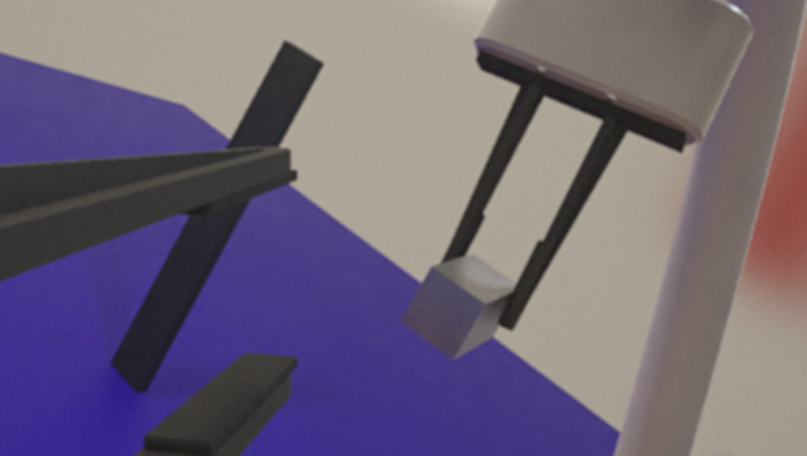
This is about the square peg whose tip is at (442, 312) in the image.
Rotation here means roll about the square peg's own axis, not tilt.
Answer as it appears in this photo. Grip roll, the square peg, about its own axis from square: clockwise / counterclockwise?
Clockwise
